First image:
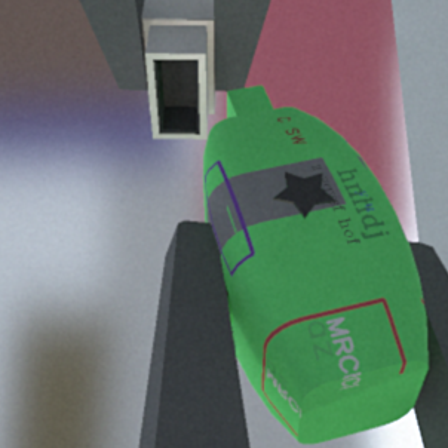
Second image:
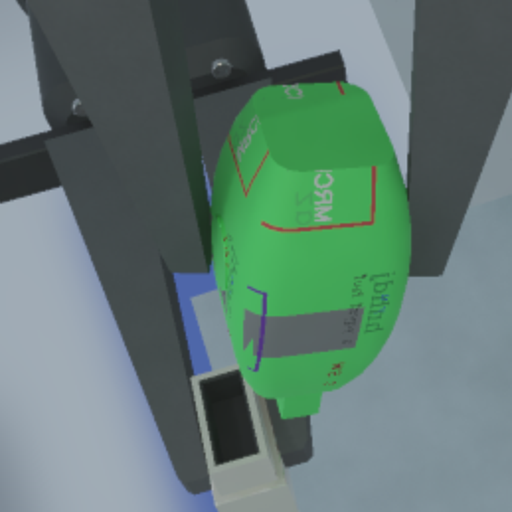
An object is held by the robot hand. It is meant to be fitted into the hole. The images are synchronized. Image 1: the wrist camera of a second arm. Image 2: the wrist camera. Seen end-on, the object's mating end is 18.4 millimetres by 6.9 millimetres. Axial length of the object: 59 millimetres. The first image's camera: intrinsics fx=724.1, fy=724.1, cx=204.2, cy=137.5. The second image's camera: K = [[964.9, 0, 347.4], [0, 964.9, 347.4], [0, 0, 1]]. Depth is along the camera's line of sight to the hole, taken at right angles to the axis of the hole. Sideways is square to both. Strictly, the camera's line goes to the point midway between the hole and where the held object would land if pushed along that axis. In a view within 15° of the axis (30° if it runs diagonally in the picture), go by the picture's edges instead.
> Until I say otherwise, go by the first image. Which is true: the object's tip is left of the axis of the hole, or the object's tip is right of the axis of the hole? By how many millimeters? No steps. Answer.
13.2 mm right
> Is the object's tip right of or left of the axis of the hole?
right
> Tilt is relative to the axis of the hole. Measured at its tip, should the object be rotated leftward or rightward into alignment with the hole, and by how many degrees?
Rightward, 16°
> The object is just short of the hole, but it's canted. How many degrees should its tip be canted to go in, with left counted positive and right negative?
-16°
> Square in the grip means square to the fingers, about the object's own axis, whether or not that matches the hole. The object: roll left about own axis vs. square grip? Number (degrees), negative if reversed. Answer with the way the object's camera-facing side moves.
+17
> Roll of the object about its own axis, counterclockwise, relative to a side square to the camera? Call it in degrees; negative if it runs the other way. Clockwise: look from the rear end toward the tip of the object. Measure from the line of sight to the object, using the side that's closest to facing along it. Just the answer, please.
-16
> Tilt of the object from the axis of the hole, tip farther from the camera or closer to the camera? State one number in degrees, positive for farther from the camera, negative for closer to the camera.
+1
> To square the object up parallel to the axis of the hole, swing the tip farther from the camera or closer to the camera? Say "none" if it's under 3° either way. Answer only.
none
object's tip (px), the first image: [243, 122]
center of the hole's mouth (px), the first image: [177, 98]
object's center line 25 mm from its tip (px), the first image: [284, 220]
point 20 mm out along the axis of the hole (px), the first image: [170, 173]
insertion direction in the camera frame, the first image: [0.04, -0.71, 0.70]
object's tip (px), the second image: [288, 379]
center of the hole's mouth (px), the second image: [228, 415]
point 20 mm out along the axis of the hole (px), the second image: [201, 356]
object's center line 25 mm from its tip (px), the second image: [300, 287]
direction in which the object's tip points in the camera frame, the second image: [-0.13, 0.64, 0.76]
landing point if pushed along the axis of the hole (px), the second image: [294, 397]
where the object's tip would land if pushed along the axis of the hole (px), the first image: [243, 100]
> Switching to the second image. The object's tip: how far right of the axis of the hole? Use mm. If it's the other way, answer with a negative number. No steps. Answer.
+13.1
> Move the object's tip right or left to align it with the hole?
left
